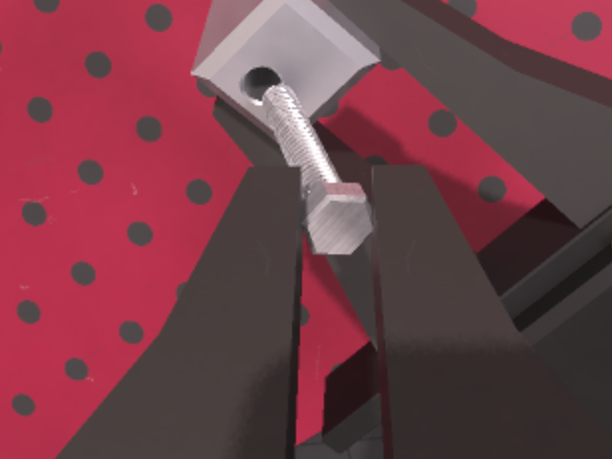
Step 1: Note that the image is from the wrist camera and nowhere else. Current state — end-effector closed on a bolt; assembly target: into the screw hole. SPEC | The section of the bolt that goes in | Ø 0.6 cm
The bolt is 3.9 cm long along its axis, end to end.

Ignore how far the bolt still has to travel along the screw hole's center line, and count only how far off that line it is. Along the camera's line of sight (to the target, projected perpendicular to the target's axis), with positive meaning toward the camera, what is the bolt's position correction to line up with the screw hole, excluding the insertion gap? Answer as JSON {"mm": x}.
{"mm": 1.7}

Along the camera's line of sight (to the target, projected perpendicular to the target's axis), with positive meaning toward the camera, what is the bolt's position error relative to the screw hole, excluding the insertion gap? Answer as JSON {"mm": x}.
{"mm": -1.7}

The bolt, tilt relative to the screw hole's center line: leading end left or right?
left

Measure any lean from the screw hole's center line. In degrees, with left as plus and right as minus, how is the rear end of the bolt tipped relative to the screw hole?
-15°

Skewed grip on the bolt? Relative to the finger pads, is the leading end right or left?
left

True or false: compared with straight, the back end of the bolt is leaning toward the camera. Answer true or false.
true

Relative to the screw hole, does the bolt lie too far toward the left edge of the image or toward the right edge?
It lies too far toward the right edge.

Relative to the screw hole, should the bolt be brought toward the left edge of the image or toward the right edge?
It should be brought toward the left edge.

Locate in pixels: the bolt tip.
(278, 99)

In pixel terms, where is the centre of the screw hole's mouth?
(262, 85)

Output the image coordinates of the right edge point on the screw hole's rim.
(281, 87)

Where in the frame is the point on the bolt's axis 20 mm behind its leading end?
(306, 157)

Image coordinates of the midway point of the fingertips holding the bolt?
(336, 203)

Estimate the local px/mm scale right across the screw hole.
6.0

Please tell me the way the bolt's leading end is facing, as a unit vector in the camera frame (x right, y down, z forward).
[-0.27, -0.39, 0.88]

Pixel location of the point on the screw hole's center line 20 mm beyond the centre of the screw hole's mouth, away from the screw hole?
(253, 146)

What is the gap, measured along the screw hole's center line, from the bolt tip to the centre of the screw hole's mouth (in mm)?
1.1 mm

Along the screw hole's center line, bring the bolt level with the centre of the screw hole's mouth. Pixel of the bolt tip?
(278, 96)

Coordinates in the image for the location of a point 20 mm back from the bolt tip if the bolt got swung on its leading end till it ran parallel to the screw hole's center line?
(271, 162)
